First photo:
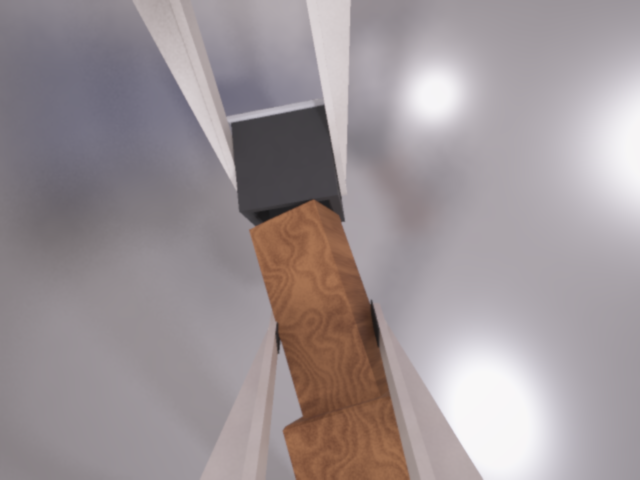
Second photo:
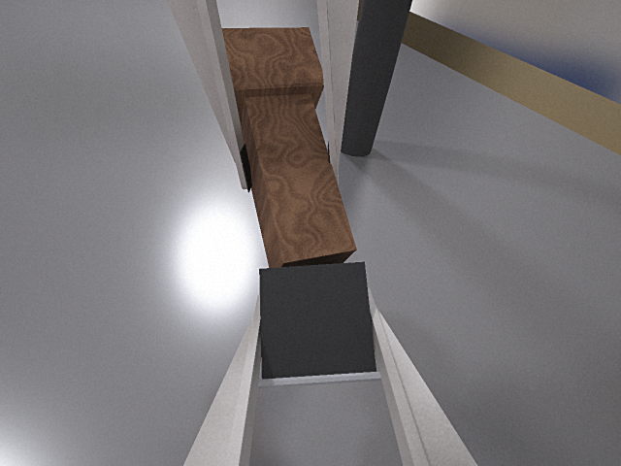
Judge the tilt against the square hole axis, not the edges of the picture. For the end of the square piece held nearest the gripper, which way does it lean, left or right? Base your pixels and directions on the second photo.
left
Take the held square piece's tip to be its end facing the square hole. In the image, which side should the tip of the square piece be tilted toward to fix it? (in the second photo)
Left
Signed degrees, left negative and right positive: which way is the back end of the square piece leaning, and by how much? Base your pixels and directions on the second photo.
-10°
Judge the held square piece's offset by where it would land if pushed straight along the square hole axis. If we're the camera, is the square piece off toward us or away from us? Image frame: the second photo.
toward us
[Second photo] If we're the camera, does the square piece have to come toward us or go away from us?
away from us
